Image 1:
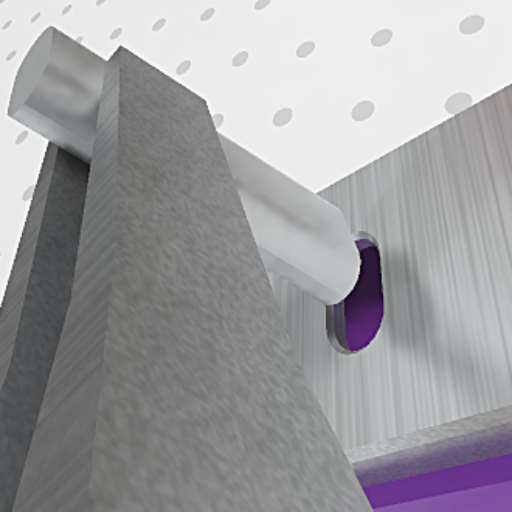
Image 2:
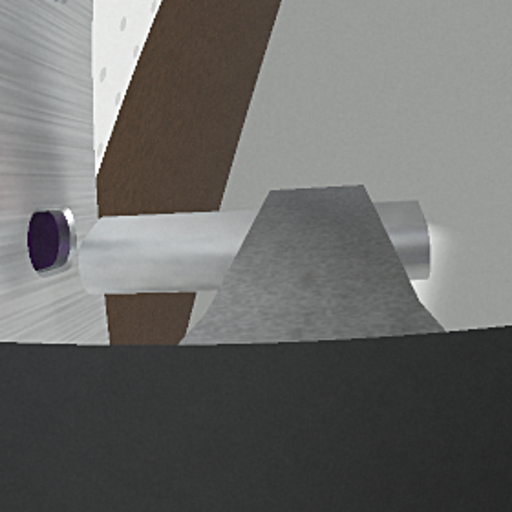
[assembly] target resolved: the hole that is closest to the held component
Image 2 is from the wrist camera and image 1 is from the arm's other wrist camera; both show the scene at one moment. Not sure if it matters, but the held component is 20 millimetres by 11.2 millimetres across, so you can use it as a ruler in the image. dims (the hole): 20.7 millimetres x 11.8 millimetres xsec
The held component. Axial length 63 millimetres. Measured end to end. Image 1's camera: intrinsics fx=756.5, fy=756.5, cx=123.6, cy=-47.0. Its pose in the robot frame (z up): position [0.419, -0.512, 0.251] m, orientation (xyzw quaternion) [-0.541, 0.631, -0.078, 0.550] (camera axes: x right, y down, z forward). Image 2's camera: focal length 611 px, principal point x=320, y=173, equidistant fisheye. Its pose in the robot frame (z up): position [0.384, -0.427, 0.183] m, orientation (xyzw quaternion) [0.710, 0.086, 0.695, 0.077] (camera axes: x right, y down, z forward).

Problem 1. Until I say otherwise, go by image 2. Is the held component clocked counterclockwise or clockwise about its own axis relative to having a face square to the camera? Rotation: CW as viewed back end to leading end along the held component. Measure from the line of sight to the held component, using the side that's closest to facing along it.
Counterclockwise

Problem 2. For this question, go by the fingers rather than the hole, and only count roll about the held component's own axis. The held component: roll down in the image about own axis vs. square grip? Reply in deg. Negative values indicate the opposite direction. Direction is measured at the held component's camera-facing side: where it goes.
1

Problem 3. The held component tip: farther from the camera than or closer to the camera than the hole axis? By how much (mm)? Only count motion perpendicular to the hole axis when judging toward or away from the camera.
1.8 mm farther

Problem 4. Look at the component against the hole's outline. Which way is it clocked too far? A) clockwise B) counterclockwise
B
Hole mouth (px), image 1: x=352, y=289
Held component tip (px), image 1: x=329, y=253
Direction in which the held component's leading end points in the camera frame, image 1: [0.81, 0.55, 0.22]
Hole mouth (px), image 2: x=54, y=240
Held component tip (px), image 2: x=97, y=254
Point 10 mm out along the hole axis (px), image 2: x=99, y=238
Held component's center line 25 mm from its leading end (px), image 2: x=220, y=249
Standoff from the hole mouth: 8.8 mm
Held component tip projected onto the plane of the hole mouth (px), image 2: x=58, y=255
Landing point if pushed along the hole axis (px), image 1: x=365, y=275

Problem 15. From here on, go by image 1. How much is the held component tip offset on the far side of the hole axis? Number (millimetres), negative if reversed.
-1.4

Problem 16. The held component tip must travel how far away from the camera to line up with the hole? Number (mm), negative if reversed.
1.4
